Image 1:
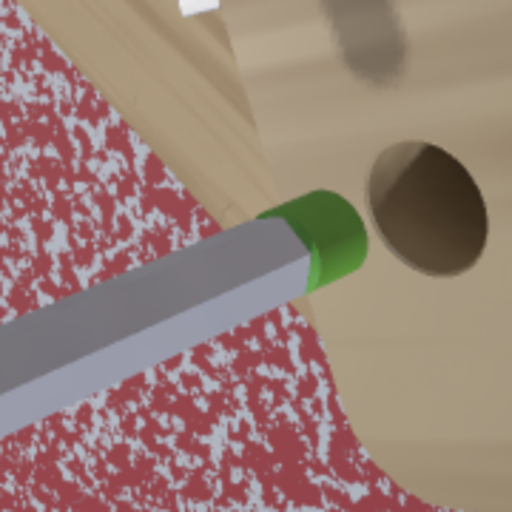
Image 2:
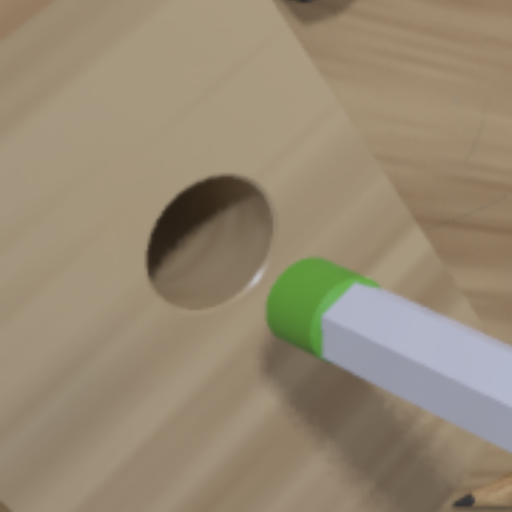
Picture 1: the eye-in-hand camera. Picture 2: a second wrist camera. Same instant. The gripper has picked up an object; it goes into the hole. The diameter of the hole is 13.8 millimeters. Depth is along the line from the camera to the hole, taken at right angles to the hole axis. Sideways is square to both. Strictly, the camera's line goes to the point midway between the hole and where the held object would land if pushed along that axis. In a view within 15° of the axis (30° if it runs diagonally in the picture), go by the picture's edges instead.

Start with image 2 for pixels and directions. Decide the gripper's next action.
It's lined up and straight, so slide it straight in.
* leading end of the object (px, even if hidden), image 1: (338, 229)
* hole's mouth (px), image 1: (424, 207)
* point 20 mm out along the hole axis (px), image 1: (298, 265)
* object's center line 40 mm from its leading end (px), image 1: (35, 364)
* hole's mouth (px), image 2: (213, 243)
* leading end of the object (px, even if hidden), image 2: (298, 296)
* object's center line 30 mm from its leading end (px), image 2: (503, 393)
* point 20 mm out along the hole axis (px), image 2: (332, 298)
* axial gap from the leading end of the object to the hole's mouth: 13.9 mm
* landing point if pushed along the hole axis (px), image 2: (218, 258)
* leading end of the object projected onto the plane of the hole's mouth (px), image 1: (423, 190)
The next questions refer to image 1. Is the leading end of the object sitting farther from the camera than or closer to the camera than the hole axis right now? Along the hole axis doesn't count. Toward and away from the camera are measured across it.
closer
